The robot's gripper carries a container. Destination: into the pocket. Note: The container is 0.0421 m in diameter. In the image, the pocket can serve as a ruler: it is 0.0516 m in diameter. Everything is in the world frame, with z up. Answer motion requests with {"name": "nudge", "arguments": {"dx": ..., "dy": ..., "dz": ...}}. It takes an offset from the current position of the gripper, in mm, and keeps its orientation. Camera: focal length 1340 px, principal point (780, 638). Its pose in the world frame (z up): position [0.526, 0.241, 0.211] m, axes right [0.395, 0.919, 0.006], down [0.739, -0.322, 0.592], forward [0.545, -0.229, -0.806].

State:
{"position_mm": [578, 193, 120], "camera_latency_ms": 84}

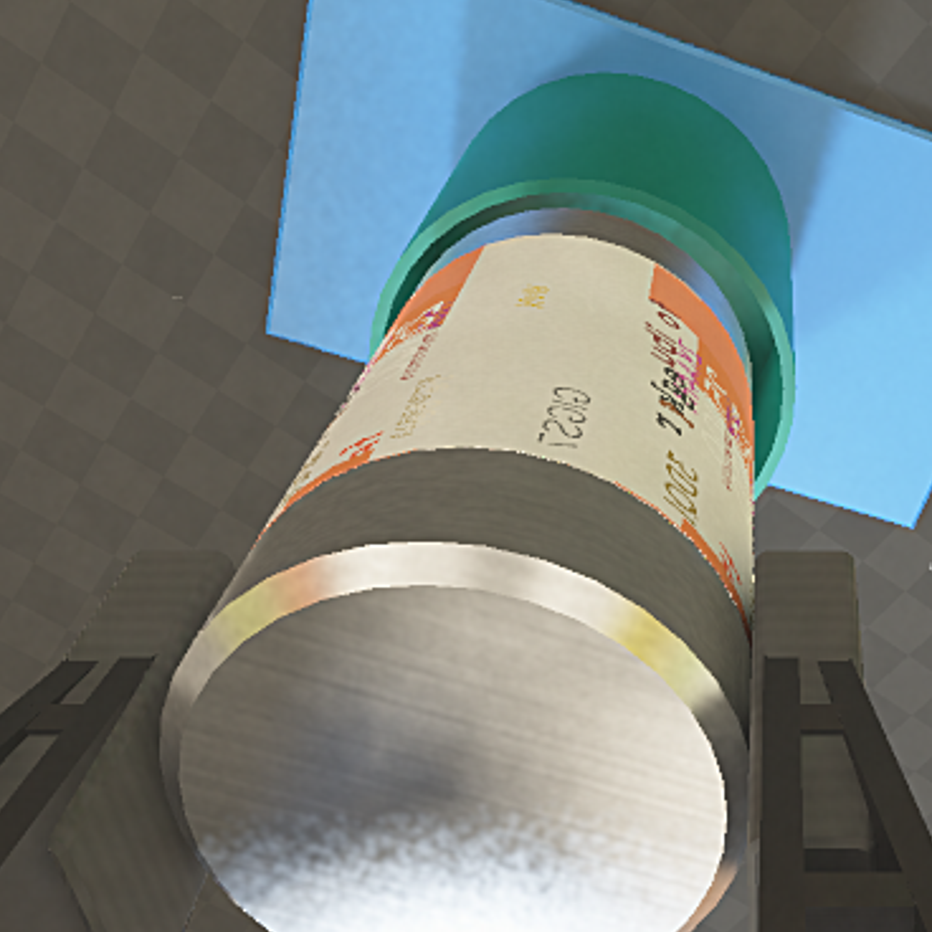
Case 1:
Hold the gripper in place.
{"name": "nudge", "arguments": {"dx": 0, "dy": 0, "dz": 0}}
